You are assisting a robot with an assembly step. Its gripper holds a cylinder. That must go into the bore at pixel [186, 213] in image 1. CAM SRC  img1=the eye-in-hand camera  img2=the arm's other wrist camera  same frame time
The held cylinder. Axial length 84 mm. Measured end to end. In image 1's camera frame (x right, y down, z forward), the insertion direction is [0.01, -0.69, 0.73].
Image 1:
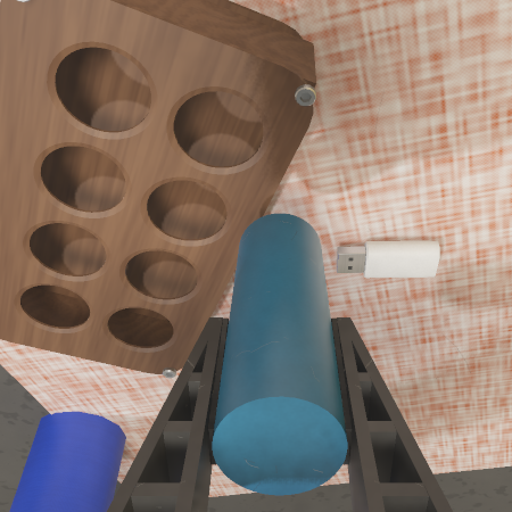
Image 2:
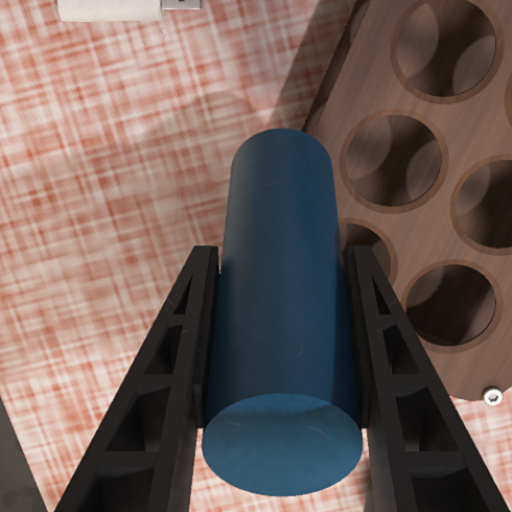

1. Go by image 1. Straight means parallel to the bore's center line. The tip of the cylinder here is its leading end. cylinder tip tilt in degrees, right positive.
2

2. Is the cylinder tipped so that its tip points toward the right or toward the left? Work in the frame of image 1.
Its tip points toward the right.

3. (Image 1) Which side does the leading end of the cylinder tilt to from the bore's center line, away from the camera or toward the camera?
Away

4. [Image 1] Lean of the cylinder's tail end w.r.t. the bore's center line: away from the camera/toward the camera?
Toward

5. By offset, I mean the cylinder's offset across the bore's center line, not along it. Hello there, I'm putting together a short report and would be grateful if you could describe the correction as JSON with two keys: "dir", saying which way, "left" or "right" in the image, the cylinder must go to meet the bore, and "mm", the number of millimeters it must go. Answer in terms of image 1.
{"dir": "left", "mm": 32.5}

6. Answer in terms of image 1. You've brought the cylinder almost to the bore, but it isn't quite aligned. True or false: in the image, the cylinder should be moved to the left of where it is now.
True
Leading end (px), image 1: [280, 250]
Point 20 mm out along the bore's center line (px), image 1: [178, 254]
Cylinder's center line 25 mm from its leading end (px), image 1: [280, 291]
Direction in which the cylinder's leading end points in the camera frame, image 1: [0.00, -0.45, 0.89]
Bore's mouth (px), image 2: [394, 162]
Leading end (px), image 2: [281, 172]
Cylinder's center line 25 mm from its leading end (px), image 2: [281, 230]
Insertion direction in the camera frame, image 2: [-0.01, -0.26, 0.97]
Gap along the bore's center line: 16.0 mm
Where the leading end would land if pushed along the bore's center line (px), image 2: [281, 155]
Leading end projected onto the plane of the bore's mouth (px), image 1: [280, 218]
